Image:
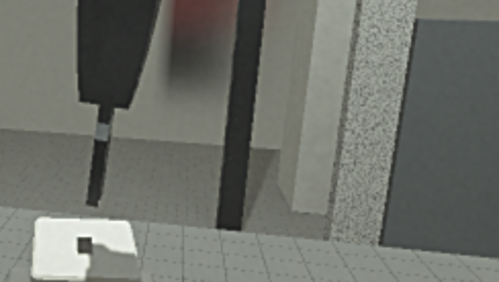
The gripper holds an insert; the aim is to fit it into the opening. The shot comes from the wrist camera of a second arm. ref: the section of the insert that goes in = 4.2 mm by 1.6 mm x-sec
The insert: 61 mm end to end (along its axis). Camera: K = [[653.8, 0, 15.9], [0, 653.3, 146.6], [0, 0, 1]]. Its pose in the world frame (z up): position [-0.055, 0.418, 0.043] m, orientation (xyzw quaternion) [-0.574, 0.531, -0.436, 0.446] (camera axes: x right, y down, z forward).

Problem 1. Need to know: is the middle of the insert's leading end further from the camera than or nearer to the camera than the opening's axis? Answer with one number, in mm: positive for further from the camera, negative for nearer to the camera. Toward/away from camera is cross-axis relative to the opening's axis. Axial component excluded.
+0.5

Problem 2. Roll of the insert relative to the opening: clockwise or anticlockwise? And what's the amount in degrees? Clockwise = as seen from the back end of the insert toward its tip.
Hard to tell from this view: probably between 24° clockwise and 6° anticlockwise. A closer look or another angle would help.

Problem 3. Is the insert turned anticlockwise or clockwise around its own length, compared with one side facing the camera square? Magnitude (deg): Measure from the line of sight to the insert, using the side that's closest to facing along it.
Hard to tell from this view: somewhere between 15° clockwise and 15° anticlockwise. A closer look or another angle would help.

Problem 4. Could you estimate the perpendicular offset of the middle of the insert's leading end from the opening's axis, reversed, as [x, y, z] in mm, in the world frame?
[-0.4, 1.0, -0.1]

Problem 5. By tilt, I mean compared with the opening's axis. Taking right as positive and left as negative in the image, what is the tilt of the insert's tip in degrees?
-4°

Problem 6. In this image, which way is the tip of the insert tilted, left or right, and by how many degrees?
Left, 4 degrees

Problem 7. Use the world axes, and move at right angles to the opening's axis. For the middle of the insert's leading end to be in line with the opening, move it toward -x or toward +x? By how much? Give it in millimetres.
-x, 0.4 mm

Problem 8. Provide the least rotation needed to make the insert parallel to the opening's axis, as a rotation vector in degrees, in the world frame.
[-4, 1, -1]

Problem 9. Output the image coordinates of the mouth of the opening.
(84, 245)

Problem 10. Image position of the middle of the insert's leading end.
(94, 200)

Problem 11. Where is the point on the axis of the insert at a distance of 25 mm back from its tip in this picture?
(119, 14)

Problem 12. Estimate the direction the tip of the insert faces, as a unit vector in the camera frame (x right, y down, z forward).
[-0.08, 0.92, 0.38]

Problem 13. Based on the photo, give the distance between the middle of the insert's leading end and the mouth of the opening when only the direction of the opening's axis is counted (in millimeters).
6.8 mm

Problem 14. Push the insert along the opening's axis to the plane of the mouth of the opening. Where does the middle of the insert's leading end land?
(91, 244)

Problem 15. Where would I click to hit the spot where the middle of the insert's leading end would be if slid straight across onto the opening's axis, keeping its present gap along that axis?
(87, 201)

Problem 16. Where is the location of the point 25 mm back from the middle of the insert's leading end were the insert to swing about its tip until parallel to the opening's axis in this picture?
(105, 12)
